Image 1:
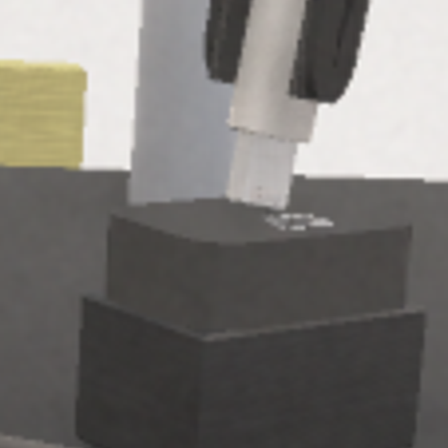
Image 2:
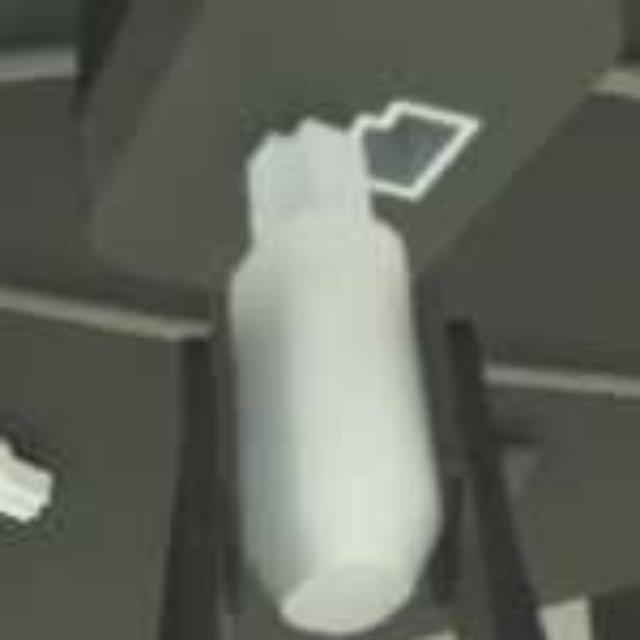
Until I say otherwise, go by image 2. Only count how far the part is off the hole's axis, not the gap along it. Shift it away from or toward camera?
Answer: Away

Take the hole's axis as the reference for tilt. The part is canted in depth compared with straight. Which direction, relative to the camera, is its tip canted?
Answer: Away from the camera

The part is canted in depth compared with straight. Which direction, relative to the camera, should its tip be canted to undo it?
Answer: Toward the camera

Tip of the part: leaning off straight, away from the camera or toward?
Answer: Away

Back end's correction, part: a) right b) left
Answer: b

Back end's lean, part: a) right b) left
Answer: a

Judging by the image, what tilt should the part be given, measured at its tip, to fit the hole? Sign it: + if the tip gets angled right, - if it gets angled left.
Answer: 4°

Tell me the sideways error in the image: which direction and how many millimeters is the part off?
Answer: Left, 10.7 mm

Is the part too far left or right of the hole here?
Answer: left

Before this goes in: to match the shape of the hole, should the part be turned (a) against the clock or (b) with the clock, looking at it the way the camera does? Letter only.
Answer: a
